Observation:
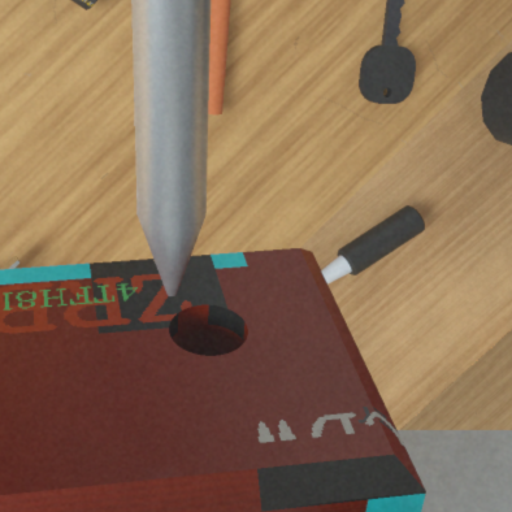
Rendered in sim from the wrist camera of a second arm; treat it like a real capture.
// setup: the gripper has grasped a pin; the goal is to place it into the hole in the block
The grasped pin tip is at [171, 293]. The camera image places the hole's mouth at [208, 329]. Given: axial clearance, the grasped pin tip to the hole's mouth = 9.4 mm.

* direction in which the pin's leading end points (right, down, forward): [0.00, 0.82, 0.57]
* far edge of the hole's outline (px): [208, 304]
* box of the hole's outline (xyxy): [168, 304, 248, 355]
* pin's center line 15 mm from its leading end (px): [171, 115]
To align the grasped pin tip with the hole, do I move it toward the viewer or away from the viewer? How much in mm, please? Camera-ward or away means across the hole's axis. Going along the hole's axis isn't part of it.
7.3 mm away
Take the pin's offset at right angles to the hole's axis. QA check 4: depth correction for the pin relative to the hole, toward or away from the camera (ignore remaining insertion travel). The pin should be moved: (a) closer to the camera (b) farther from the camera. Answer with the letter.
b
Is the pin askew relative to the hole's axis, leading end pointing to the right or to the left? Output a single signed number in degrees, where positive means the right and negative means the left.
1
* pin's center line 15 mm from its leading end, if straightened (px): [176, 113]
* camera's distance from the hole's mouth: 8.3 cm
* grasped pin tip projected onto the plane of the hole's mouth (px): [169, 386]
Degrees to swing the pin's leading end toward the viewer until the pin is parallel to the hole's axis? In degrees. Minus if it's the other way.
1
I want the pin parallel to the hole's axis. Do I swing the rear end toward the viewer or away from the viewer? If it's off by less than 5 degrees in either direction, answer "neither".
neither
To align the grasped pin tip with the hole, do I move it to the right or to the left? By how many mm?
3.0 mm right
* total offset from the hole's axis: 7.9 mm
